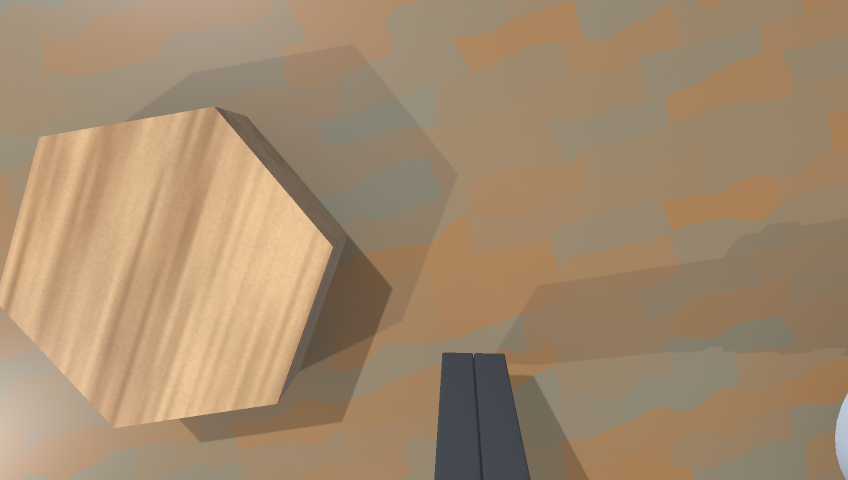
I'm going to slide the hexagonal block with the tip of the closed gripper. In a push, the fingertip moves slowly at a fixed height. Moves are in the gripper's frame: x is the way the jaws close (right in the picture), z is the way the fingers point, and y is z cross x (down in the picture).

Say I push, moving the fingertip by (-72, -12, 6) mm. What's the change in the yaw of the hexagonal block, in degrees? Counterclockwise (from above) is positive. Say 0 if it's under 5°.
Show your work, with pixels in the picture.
The push goes from (471, 377) to (180, 320).
In the picture, it goes mostly left.
The center of mass is at (182, 266). Projected to the push's height, it's at (176, 268).
The push's line passes below the center of mass.
Pushing left, below the center of mass, turns it clockwise.
Answer: -17
